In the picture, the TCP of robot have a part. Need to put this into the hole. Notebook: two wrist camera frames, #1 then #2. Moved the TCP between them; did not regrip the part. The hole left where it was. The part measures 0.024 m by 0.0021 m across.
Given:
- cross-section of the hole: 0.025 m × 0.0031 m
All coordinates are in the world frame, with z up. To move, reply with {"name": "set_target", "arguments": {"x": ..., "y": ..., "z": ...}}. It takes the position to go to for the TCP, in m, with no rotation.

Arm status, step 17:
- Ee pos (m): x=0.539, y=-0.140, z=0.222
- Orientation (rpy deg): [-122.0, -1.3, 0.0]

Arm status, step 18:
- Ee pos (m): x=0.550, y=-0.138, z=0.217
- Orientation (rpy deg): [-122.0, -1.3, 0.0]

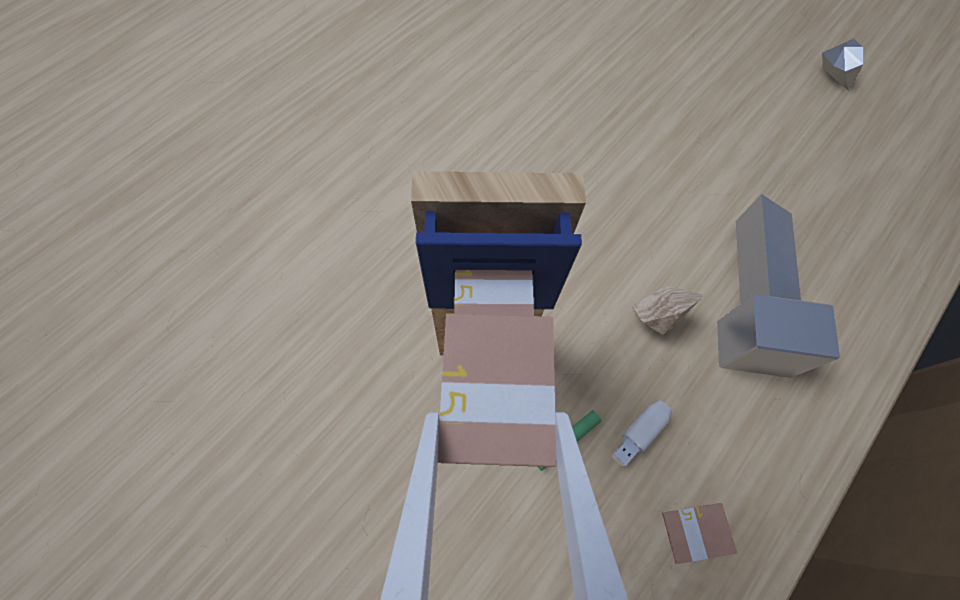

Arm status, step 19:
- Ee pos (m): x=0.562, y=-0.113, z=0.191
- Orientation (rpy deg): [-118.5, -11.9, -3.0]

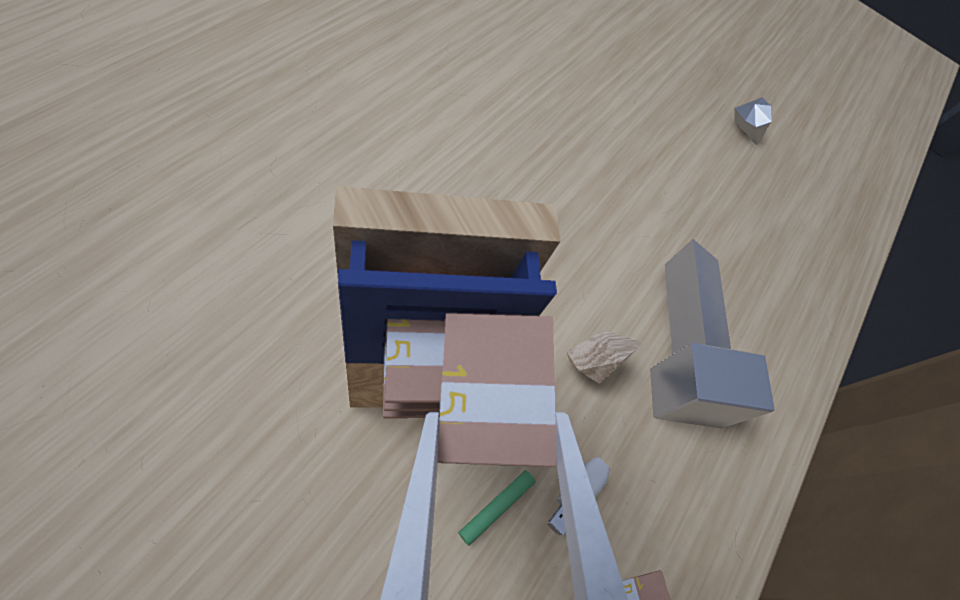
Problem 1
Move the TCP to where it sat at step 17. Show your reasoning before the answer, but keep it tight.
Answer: Now at x=0.562, y=-0.113, z=0.191
Move by x=-0.023, y=-0.027, z=0.031
x: 0.562 - 0.023 = 0.539
y: -0.113 - 0.027 = -0.140
z: 0.191 + 0.031 = 0.222
So: {"name": "set_target", "arguments": {"x": 0.539, "y": -0.140, "z": 0.222}}
